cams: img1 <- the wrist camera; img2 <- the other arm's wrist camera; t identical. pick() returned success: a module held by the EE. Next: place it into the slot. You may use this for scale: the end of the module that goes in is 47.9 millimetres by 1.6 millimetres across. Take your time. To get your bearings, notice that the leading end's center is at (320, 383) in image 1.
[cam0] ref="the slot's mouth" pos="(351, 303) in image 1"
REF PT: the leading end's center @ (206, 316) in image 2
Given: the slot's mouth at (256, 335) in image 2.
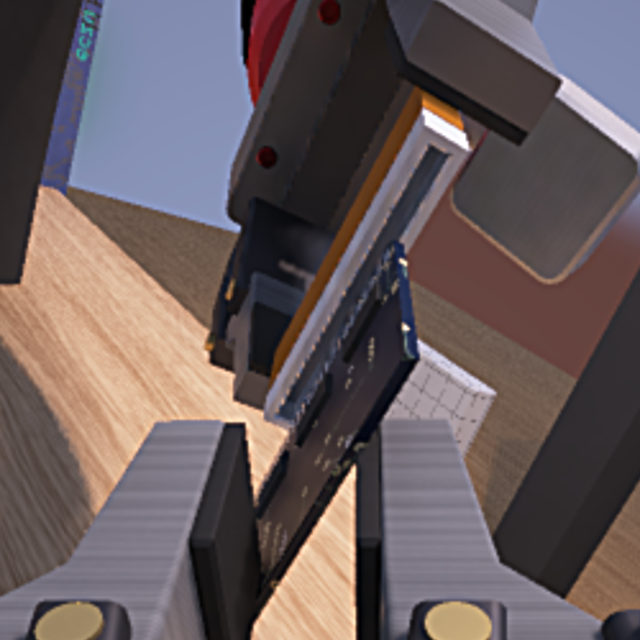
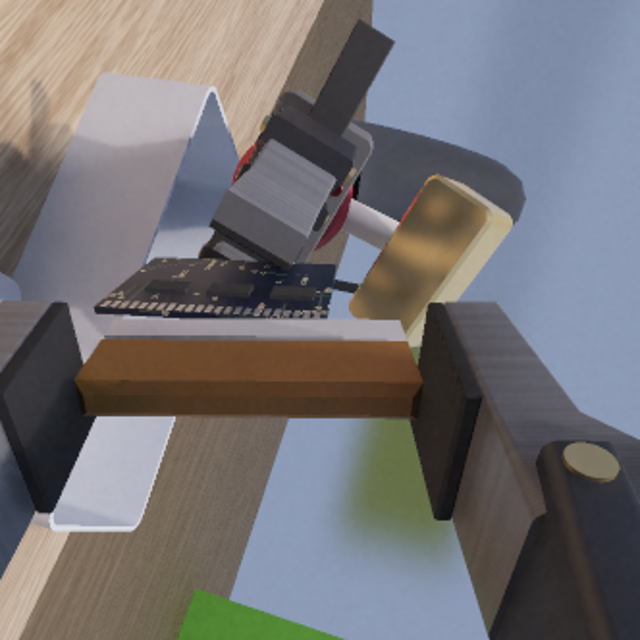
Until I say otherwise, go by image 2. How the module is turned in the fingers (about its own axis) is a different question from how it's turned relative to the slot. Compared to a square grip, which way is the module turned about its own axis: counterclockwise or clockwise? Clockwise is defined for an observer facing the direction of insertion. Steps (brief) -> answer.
Across its leading end, its midline runs from (95, 310) to (323, 323)
Square in the fingers, that would run from (101, 257) to (307, 373)
So it's rolled about 29° clockwise
=> Clockwise
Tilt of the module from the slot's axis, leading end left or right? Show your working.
Leading end at (206, 316)
30 mm back along its center line: (238, 272)
If it were straight, that would be at (223, 266)
The difference has a component of 15.2 px right
At about 4.06 px/mm, that's 15.2 / 4.06 = 3.7 mm
Its tail end leans asin(3.7 / 30) = 7° that way, so its leading end points left
=> Left
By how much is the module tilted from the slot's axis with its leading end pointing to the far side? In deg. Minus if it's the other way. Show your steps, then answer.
Leading end at (206, 316)
30 mm back along its center line: (238, 272)
If it were straight, that would be at (223, 266)
The difference has a component of 1.7 px to the far side
At about 3.82 px/mm, that's 1.7 / 3.82 = 0.4 mm
Its tail end leans asin(0.4 / 30) = 1° that way, so its leading end points to the near side
=> -1
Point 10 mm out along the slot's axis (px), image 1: (349, 337)
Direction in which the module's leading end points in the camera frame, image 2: [-0.15, 0.45, -0.88]
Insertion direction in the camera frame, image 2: [-0.03, 0.49, -0.87]
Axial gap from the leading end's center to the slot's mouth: 7.2 mm
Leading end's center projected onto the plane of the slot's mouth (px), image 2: (201, 332)
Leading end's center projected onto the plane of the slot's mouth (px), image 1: (323, 358)
